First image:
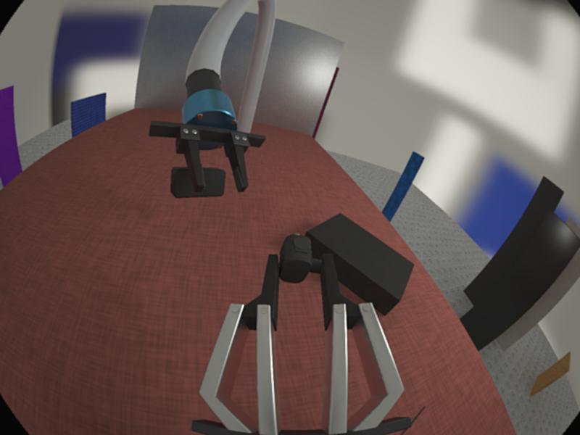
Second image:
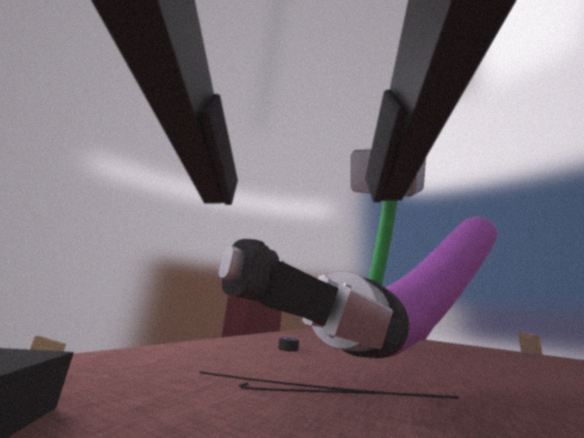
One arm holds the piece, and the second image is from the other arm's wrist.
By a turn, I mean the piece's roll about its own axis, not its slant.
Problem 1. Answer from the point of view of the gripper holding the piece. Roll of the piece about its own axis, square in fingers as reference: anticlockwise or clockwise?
clockwise

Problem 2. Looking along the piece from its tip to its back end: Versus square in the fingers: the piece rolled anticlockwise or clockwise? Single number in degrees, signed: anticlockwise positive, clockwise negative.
16.9

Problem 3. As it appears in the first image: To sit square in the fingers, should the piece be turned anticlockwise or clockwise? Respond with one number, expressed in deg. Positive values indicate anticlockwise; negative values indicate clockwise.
16.9

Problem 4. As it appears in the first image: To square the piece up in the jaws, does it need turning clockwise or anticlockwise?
anticlockwise
